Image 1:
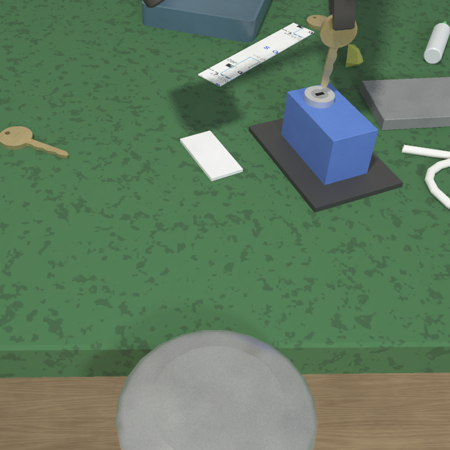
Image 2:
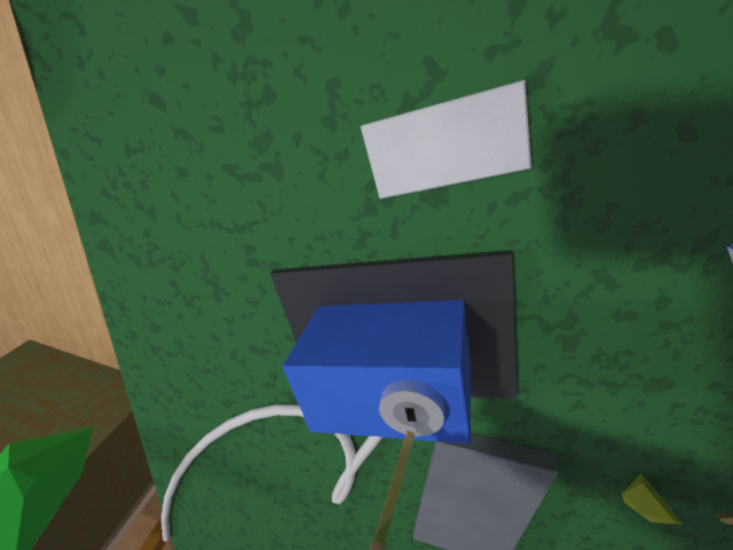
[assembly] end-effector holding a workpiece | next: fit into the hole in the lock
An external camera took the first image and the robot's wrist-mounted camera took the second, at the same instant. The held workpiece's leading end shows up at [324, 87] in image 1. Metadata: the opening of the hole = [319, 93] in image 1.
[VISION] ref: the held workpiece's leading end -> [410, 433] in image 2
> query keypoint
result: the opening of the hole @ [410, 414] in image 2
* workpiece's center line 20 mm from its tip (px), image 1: [330, 63]
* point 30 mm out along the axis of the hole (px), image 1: [326, 55]
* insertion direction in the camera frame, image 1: [-0.05, 0.72, 0.69]
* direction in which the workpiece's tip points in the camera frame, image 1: [-0.09, 0.65, 0.75]
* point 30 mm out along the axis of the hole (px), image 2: [394, 508]
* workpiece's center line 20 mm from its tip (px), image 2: [393, 493]
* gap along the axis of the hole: 5 mm
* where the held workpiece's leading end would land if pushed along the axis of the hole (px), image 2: [412, 420]
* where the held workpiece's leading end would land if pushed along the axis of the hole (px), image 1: [323, 93]
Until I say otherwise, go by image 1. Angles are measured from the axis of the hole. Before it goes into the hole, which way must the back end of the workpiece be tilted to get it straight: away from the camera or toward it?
The back end must be tilted 5° away from the camera.
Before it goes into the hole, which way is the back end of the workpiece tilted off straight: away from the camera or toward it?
The back end is tilted 5° toward the camera.
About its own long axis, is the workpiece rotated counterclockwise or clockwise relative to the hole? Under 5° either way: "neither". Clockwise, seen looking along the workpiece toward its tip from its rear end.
clockwise
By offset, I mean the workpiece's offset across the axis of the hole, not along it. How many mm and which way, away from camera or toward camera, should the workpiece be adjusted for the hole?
2 mm toward the camera.
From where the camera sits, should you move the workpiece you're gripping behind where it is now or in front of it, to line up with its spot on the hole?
In front
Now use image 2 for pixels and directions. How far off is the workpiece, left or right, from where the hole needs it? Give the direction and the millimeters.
1 mm right
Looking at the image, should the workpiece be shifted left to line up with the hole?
Yes
